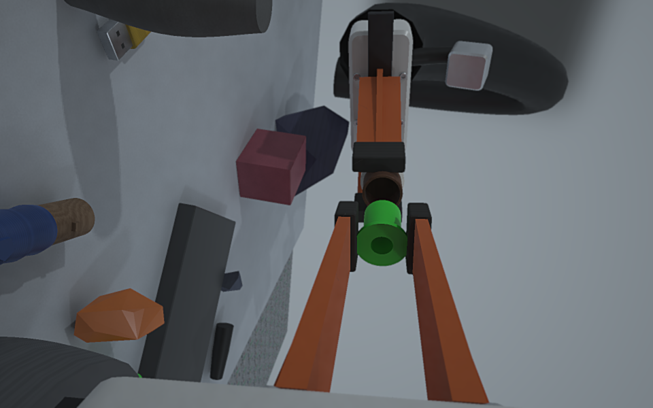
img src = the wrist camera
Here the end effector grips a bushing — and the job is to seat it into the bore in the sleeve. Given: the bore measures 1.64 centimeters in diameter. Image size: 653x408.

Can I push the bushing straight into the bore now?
Not yet. Tilt the bushing's back end 10° nearer to the camera, pivoting on its leading end. Move the bushing 5 mm nearer to the camera. Then slide it straight in.
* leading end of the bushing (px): (382, 215)
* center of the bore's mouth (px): (382, 193)
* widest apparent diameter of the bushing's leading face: 36 px
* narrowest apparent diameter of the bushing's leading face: 30 px
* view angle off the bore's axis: 22°
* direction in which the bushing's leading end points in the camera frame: [0.11, -0.54, 0.83]
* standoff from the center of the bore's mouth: 13 mm
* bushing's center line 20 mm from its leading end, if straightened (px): (382, 236)
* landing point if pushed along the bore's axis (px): (382, 204)
